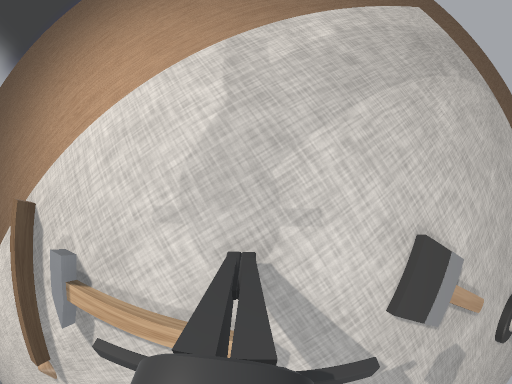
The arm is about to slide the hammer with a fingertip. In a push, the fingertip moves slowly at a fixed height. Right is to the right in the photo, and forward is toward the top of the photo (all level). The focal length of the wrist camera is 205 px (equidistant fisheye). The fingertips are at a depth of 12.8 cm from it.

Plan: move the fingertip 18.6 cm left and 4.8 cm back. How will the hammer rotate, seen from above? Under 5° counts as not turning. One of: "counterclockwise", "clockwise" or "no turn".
counterclockwise
